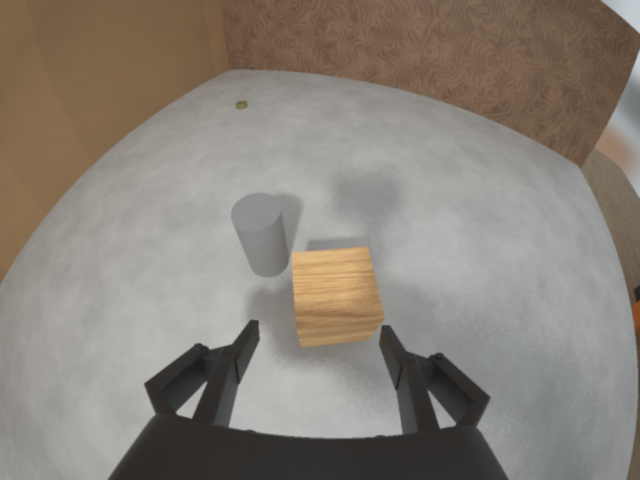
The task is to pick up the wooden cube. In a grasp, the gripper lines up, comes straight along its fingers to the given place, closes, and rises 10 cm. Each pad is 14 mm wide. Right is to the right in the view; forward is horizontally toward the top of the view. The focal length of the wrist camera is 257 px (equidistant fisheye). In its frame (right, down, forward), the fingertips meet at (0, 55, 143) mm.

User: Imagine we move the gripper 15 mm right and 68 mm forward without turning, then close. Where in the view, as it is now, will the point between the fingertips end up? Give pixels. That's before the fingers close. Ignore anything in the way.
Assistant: (340, 240)

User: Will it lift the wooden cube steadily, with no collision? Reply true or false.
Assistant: false

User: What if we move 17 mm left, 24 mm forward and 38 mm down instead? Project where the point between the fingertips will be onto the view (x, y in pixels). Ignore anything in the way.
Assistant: (296, 316)

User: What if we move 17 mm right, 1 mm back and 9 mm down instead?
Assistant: (346, 340)

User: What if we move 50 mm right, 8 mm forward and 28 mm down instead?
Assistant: (389, 331)
